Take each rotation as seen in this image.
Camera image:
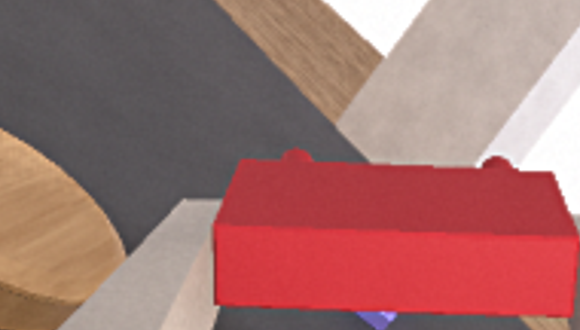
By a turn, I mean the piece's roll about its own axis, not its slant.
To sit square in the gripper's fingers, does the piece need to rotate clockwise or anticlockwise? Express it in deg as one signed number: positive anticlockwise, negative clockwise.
0

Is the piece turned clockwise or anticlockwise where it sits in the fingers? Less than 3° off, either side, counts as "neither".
neither
